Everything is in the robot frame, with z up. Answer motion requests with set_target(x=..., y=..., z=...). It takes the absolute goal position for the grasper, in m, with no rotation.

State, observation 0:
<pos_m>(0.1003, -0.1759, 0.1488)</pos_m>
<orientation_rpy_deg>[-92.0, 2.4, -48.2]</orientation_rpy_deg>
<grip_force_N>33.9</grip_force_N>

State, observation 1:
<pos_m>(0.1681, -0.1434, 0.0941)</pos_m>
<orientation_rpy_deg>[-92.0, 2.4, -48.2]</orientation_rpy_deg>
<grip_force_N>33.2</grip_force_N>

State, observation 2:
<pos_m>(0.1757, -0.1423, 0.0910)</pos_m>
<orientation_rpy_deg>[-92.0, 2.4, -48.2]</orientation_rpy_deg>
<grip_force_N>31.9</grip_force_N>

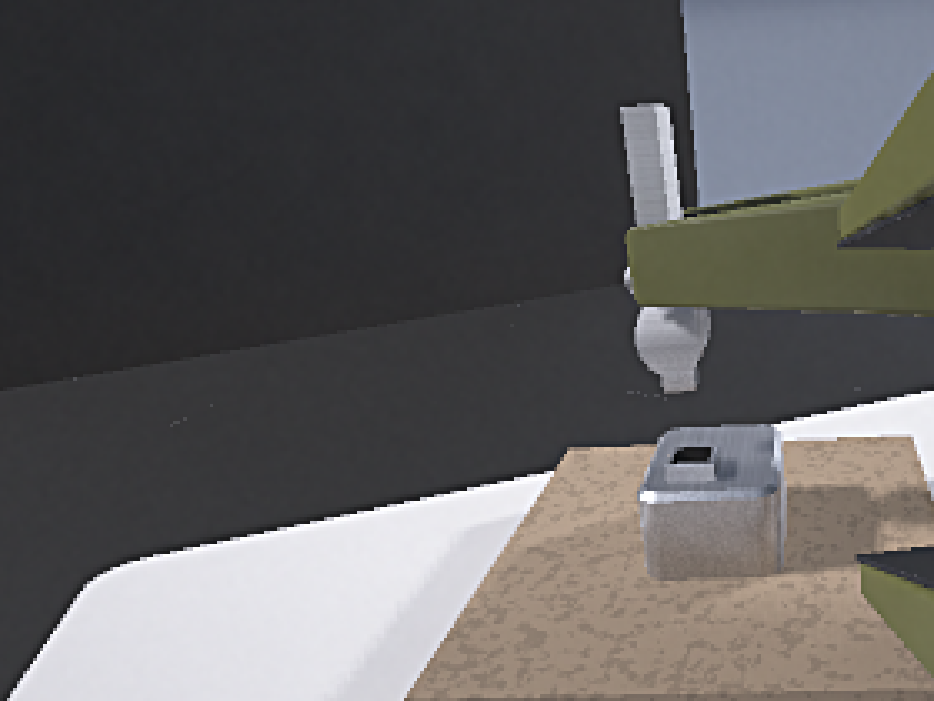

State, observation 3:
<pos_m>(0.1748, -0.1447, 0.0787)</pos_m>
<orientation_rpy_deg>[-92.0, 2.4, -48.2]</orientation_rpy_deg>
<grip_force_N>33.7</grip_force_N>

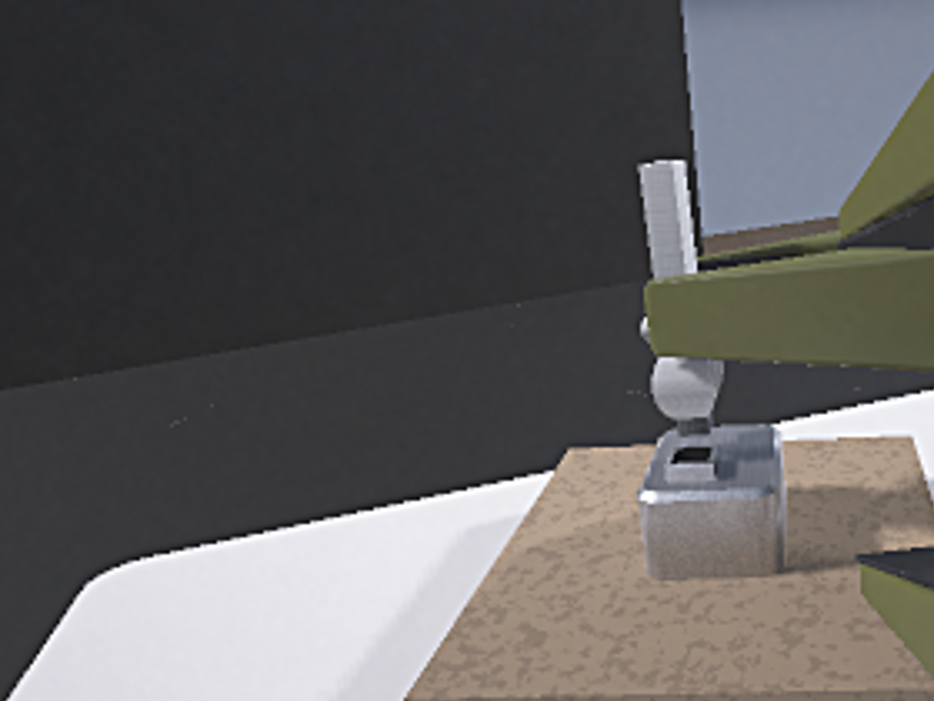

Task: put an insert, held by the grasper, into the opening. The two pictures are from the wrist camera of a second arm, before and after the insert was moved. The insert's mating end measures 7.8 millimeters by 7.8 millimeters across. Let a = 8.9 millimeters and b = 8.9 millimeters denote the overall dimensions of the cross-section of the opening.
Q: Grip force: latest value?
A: 33.7 N
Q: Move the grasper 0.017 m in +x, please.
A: set_target(x=0.1918, y=-0.1447, z=0.0787)
